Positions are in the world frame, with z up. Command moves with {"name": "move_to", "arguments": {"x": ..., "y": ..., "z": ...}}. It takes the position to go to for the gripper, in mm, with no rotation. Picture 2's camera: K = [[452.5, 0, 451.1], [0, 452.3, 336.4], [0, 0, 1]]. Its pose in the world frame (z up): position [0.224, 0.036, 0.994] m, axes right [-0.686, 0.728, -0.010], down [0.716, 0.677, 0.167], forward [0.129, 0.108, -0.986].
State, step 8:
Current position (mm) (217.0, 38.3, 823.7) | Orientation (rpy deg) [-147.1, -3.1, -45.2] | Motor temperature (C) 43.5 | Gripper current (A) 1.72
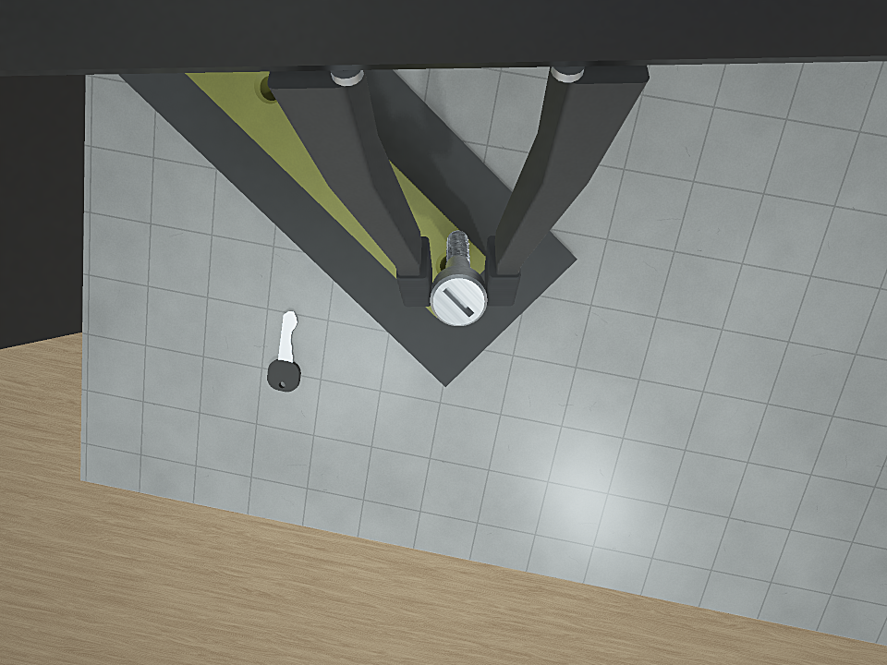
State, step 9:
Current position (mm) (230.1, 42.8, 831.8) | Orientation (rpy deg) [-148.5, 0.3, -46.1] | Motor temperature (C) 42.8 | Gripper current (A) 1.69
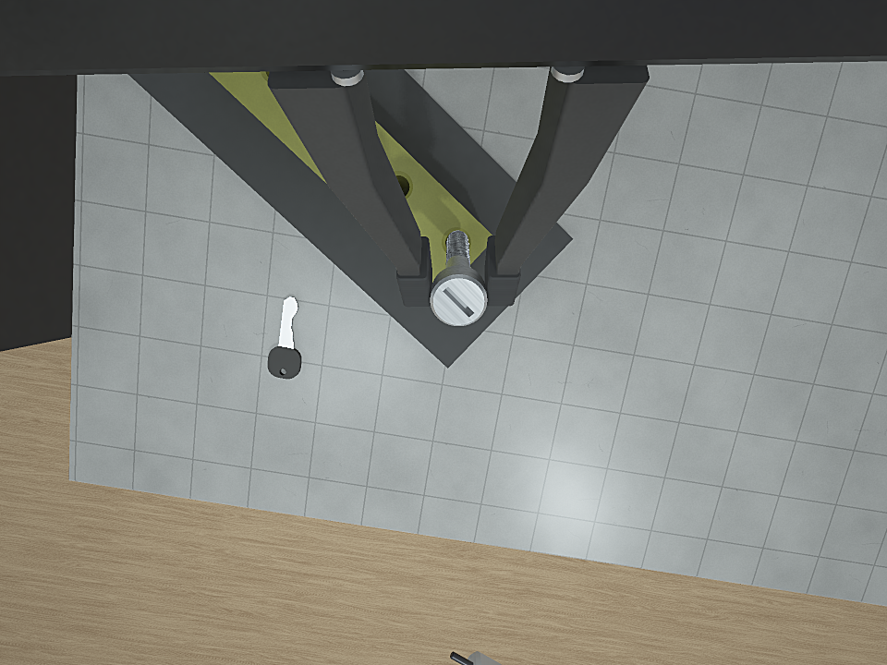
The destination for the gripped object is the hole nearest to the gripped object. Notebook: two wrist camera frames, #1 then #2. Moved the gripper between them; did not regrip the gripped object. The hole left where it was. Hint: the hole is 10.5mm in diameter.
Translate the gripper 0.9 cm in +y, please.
{"name": "move_to", "arguments": {"x": 230.1, "y": 51.8, "z": 831.8}}
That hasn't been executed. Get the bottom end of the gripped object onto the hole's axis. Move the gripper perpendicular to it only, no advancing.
{"name": "move_to", "arguments": {"x": 230.9, "y": 42.6, "z": 831.8}}
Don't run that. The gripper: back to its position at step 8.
{"name": "move_to", "arguments": {"x": 217.0, "y": 38.3, "z": 823.7}}
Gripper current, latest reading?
1.69 A
